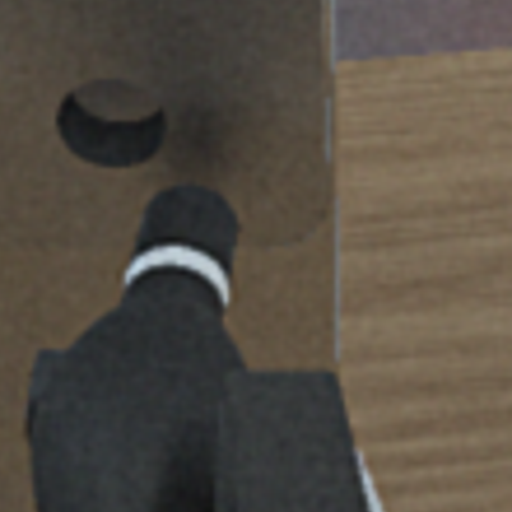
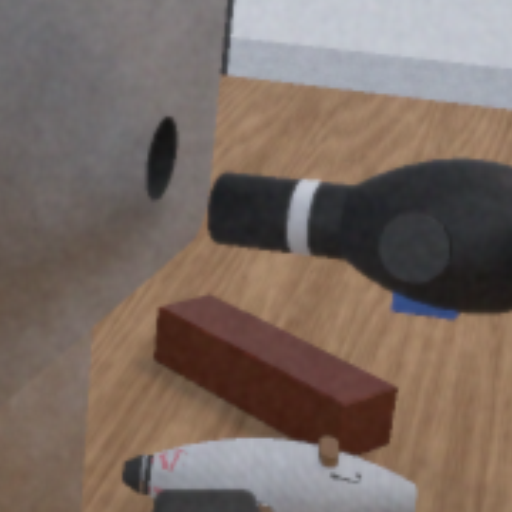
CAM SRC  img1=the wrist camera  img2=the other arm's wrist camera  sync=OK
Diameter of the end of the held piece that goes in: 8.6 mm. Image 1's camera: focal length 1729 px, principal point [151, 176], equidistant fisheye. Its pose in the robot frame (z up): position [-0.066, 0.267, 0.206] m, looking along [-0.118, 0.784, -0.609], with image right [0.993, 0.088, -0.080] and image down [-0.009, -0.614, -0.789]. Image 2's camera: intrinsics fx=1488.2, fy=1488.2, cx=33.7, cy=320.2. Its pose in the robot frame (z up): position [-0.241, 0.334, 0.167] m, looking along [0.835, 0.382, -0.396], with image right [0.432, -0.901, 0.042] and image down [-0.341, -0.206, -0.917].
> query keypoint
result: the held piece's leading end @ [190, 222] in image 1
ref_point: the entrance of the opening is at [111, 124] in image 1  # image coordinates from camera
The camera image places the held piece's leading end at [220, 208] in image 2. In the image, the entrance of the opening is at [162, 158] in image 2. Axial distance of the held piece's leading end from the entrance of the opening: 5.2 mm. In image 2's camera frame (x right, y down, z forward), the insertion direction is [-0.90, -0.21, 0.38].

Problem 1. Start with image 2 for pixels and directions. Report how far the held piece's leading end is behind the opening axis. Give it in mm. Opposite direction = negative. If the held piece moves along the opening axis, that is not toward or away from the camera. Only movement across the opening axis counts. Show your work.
Image 2: tip at [220, 208], opening at [162, 158]
Image 1: tip at [190, 222], opening at [111, 124]
Let g be the gap along the axis, d the offset away from image 2's camera, and s the offset downward in image 2
s ≈ 4.4 mm
In image 2 it looks 7.8 mm out along the axis: 0.95 g + 0.32 d = 7.8
In image 1 it looks 8.4 mm across the axis (right is positive): 1.0 d - 0.09 s = 8.4
Solving: g = 5.2 mm, d = 8.8 mm
So: 8.8

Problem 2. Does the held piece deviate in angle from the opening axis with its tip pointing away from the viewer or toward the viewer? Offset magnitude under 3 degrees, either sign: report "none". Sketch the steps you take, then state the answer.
If it were straight, the held piece would be seen about 74° from end-on
It's seen about 70° from end-on
Its back end leans 74 - 70 = 4° toward the viewer, so its tip points away from the viewer
So: away

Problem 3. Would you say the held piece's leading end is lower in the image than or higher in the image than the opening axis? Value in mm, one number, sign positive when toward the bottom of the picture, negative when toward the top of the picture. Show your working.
Tip at [220, 208], opening at [162, 158]
Gap along the axis ≈ 5.2 mm
Pushed straight in, it lands at [178, 200]
Its miss has a component of 37.8 px toward the bottom of the picture
Scale that way ≈ 8.65 px/mm
Offset = 37.8 / 8.65 = 4.4 mm
So: 4.4
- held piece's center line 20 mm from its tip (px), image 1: [160, 367]
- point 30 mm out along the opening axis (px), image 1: [68, 362]
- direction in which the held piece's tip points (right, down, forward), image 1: [0.14, -0.54, 0.83]
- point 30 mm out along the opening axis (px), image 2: [426, 205]
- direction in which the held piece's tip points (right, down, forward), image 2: [-0.88, -0.14, 0.45]
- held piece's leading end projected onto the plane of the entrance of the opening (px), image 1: [194, 185]
